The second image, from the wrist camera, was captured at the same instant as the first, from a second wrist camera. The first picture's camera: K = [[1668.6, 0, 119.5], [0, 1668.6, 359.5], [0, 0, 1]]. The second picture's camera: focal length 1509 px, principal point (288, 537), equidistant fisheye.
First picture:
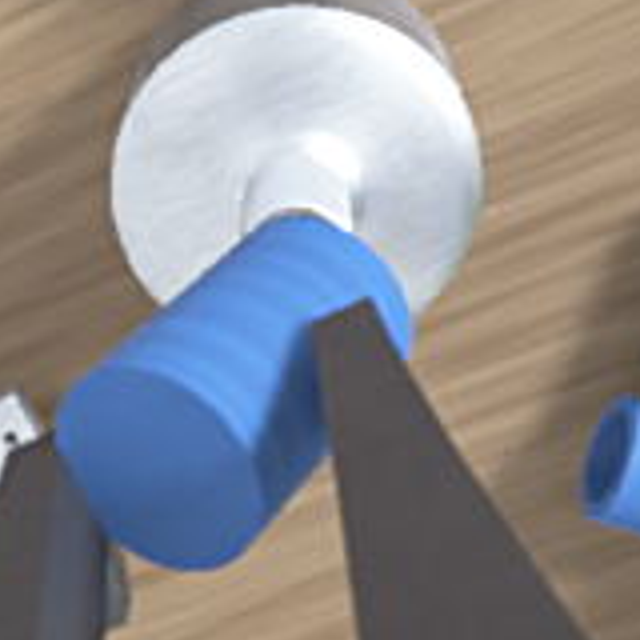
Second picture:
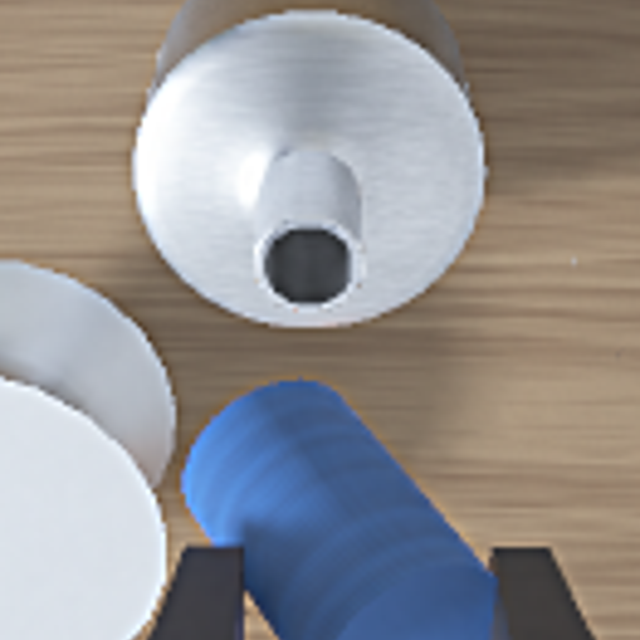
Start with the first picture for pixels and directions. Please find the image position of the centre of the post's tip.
(297, 260)

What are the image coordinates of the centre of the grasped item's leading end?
(317, 310)

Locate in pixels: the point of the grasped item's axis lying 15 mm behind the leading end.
(232, 395)

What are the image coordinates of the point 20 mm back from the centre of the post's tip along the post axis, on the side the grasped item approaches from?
(299, 337)

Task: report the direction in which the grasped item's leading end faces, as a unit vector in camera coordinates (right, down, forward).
[0.53, -0.46, 0.71]

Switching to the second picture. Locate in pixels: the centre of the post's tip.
(309, 266)

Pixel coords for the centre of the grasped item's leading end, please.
(268, 457)

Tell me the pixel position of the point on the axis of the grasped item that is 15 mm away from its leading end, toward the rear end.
(345, 558)

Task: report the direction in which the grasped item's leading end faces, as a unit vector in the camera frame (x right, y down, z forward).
[-0.45, -0.61, 0.65]

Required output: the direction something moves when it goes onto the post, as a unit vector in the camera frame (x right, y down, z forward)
[0.01, -0.62, 0.78]

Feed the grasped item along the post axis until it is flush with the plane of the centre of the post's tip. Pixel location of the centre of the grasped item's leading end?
(275, 306)

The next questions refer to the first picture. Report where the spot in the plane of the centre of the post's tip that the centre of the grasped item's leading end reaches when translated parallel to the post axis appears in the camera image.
(310, 204)

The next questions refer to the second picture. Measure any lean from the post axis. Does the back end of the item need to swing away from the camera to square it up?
No

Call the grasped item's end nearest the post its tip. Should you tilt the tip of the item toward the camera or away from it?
away

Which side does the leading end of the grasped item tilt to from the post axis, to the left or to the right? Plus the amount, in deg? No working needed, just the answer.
28° left

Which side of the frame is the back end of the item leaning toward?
Right

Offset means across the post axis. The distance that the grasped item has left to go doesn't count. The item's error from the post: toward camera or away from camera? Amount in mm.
Away from camera, 5.0 mm.

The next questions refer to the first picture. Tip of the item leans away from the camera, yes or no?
No

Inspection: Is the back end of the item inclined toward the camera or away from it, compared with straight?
The back end is inclined 6° away from the camera.

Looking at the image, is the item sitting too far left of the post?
No

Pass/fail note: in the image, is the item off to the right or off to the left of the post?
Off to the right
